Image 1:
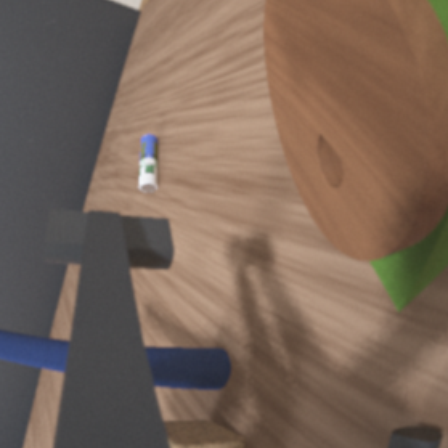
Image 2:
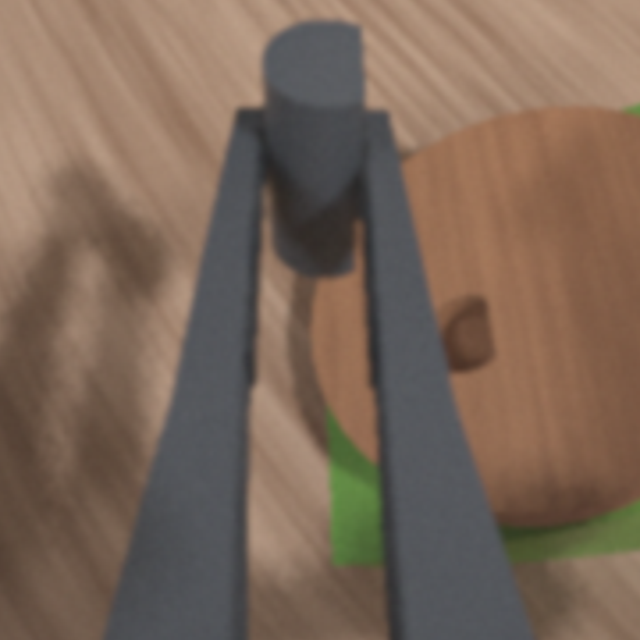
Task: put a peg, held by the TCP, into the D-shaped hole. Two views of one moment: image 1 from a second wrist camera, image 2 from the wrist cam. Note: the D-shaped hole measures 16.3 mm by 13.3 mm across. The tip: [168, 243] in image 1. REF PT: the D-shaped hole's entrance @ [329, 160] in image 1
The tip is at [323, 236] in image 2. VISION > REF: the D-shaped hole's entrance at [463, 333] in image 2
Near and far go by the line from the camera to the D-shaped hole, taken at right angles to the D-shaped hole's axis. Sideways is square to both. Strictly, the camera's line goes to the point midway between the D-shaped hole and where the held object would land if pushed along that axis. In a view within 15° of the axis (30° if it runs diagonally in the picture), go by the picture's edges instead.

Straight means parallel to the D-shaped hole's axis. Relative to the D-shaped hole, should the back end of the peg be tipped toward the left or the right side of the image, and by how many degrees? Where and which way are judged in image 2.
Toward the left side, 20 degrees

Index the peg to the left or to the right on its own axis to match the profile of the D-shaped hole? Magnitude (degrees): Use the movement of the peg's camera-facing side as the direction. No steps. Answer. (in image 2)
0°

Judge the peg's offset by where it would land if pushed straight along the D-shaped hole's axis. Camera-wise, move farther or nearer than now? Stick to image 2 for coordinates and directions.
Farther

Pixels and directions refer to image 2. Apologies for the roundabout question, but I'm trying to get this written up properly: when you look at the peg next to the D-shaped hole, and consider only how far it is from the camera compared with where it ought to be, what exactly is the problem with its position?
It's too close to the camera
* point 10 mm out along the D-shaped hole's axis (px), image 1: [298, 168]
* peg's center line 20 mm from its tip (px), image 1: [93, 239]
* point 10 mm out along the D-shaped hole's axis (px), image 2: [450, 309]
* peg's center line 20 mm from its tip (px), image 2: [325, 136]
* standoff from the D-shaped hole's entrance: 0.0504 m
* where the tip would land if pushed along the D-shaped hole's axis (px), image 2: [423, 379]
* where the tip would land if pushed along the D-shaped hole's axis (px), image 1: [338, 199]

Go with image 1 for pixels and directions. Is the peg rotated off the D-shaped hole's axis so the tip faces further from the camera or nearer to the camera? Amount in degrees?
further, 15°

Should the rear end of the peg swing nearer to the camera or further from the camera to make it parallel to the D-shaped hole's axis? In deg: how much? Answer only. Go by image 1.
further, 15°
